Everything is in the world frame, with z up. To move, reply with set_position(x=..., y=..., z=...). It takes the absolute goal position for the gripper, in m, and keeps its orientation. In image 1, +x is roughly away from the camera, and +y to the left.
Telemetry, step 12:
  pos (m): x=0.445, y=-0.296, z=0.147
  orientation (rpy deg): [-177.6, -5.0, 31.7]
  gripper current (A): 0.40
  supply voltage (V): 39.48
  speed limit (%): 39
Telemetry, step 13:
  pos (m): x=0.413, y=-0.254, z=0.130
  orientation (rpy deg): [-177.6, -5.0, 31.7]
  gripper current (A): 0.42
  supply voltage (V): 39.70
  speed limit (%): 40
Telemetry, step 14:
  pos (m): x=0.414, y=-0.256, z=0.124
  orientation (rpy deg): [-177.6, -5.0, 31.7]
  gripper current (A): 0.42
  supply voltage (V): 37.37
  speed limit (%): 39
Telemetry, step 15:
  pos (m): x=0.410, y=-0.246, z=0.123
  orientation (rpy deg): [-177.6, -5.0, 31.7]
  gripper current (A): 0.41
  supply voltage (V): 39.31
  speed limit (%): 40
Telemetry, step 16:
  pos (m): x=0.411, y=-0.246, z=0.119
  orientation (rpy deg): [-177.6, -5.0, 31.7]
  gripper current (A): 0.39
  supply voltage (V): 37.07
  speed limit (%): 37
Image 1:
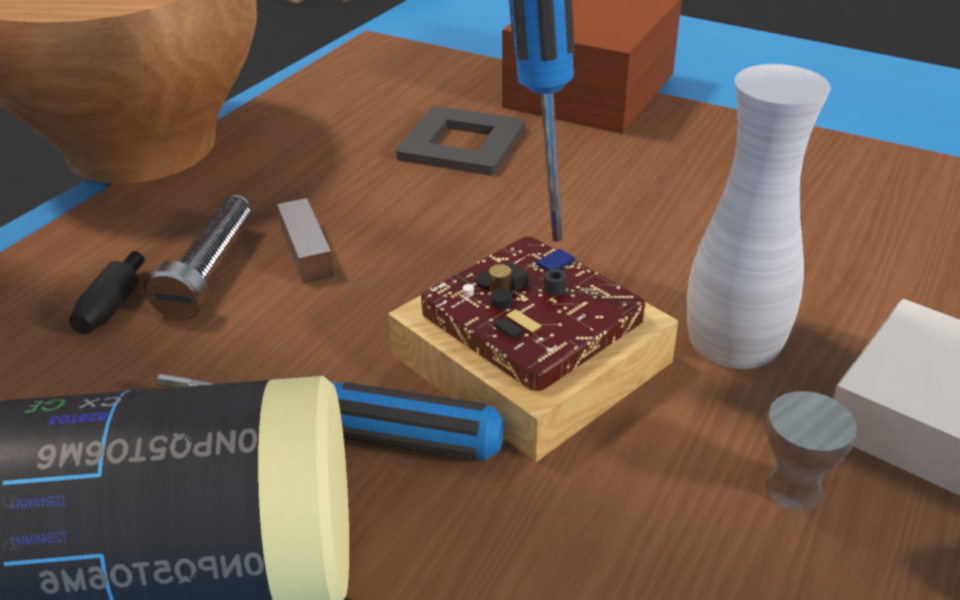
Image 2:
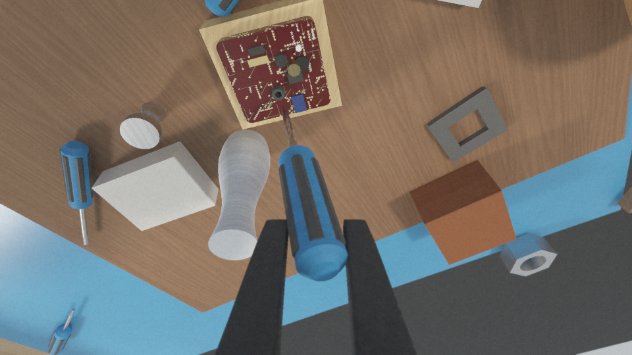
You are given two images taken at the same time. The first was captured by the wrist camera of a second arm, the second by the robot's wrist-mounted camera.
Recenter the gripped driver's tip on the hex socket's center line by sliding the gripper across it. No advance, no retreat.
set_position(x=0.408, y=-0.246, z=0.119)
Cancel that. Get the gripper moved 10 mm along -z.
set_position(x=0.411, y=-0.246, z=0.109)
